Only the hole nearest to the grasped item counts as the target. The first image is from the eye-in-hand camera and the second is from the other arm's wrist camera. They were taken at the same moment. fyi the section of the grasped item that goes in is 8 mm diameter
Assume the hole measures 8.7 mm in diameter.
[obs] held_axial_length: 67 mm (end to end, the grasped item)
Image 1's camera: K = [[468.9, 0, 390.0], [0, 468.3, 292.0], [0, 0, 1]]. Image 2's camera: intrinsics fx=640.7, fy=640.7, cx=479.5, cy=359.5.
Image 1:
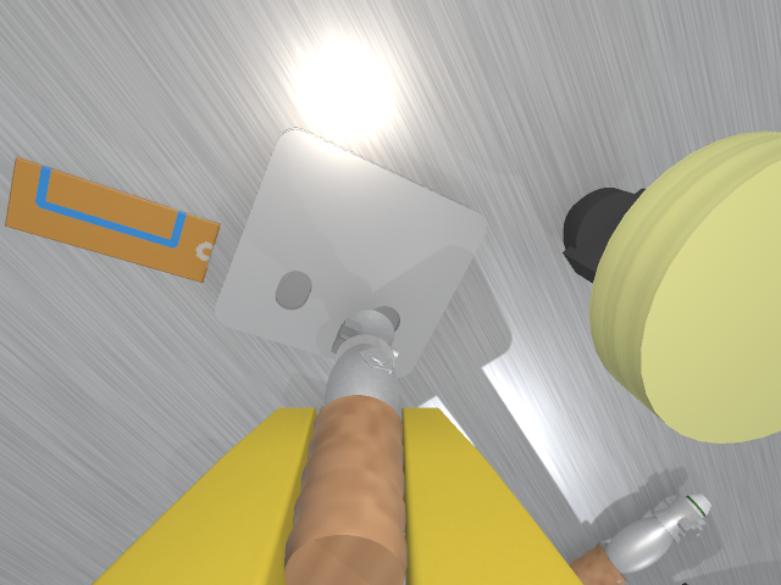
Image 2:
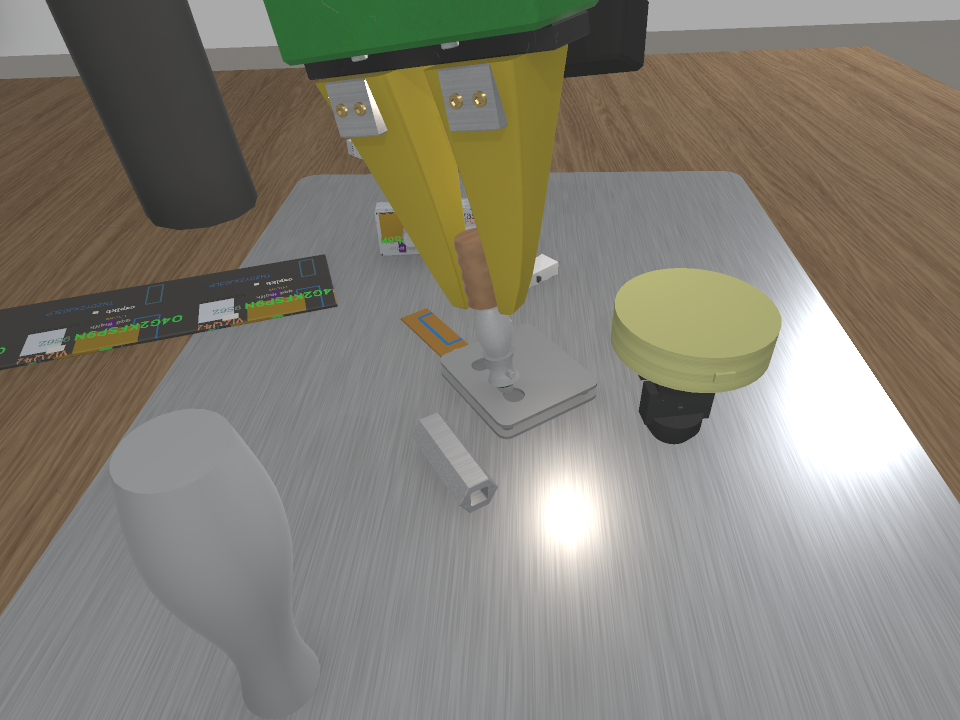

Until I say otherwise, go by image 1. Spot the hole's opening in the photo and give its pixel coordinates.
[383, 321]
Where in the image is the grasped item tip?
[368, 322]
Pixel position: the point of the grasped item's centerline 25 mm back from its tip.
[363, 378]
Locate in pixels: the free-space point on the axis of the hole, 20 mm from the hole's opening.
[400, 362]
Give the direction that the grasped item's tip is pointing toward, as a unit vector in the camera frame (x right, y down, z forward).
[0.00, -0.39, 0.92]
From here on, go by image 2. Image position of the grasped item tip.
[506, 389]
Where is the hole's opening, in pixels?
[513, 394]
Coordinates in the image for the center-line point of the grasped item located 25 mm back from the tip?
[495, 337]
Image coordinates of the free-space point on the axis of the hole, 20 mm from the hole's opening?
[513, 355]
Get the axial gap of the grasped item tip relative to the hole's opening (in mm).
1 mm
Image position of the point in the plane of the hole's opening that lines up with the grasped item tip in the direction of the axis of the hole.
[506, 391]
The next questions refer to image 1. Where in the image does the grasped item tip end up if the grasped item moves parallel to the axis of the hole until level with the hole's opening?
[368, 321]
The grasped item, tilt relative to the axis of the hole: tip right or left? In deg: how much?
Right, 10°
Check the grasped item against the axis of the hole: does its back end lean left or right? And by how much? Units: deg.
Left, 10°
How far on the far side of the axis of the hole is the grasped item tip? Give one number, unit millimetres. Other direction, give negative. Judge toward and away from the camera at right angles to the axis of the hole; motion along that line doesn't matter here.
-2
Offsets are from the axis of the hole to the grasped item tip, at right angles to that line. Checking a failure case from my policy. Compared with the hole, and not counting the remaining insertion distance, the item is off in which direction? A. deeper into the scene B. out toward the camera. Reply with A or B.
B
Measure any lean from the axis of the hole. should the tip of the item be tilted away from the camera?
no
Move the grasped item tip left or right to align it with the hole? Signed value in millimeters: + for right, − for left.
3
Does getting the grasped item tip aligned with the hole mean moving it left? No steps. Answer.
No
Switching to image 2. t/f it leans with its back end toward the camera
false
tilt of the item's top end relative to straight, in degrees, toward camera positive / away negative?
-6°
